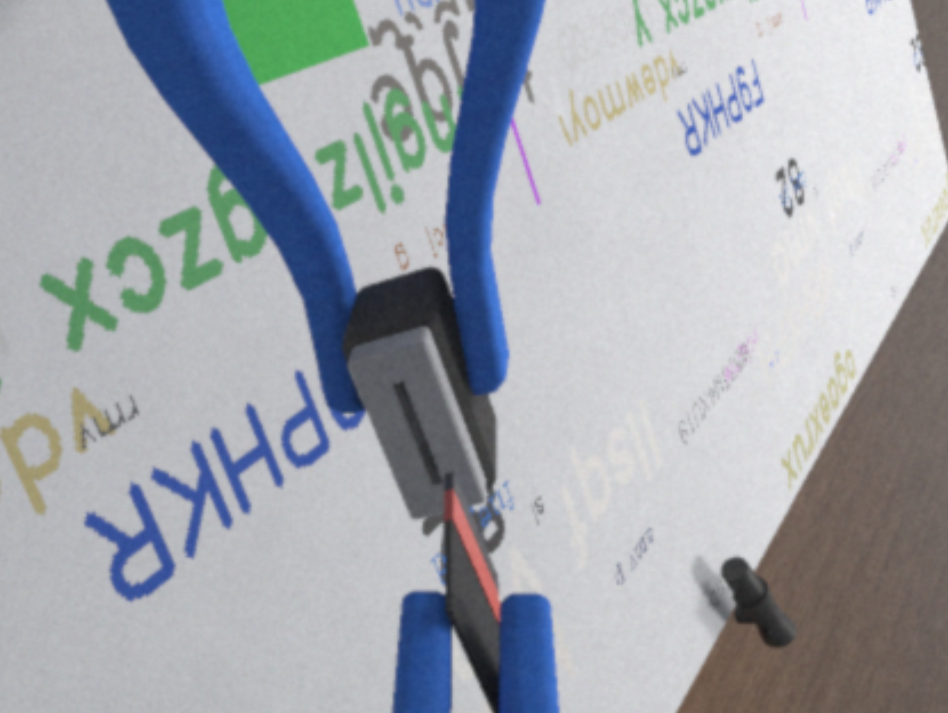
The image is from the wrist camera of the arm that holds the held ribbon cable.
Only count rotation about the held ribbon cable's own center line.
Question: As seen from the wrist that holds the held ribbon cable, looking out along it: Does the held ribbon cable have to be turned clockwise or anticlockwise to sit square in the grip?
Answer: clockwise
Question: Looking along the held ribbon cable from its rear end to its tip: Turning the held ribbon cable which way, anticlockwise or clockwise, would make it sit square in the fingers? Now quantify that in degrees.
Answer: 20° clockwise
